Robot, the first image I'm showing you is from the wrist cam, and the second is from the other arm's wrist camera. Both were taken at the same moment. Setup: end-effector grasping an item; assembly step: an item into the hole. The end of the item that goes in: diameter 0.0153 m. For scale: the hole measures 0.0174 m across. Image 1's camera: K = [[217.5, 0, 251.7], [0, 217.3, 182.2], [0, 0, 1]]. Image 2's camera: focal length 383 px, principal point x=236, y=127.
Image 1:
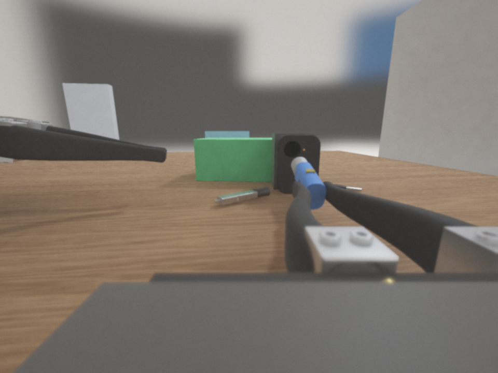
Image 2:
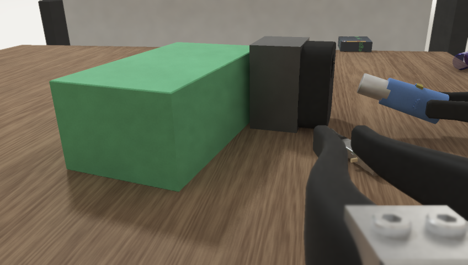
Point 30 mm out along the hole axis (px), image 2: x=376, y=68
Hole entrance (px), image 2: x=332, y=66
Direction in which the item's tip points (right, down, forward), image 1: [0.00, -0.48, 0.88]
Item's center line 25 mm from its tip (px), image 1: x=304, y=176
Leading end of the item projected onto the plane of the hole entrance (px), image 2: x=331, y=81
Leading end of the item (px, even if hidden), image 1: x=299, y=164
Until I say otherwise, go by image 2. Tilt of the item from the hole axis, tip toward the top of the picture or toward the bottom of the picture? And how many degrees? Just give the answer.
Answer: 15 degrees up
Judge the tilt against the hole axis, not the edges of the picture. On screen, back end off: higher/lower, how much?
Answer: Lower, 15°
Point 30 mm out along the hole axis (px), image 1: x=298, y=152
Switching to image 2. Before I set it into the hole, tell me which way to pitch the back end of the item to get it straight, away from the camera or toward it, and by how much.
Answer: Toward the camera by 4°
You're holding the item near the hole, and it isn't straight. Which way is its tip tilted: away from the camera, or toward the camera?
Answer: toward
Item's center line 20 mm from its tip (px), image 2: x=388, y=92
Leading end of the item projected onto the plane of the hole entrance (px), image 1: x=294, y=161
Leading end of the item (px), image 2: x=360, y=83
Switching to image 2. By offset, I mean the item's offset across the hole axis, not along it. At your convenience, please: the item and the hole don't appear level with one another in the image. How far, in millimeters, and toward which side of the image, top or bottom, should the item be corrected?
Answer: Toward the top, 10.9 mm
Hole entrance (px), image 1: x=292, y=149
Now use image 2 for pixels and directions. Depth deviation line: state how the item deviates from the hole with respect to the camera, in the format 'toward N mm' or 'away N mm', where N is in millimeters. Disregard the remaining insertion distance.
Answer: away 5.8 mm
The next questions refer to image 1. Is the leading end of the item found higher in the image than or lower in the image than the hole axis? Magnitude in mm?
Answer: 11.9 mm lower
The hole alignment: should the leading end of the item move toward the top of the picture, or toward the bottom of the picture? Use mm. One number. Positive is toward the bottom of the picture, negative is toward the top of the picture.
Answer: -11.9
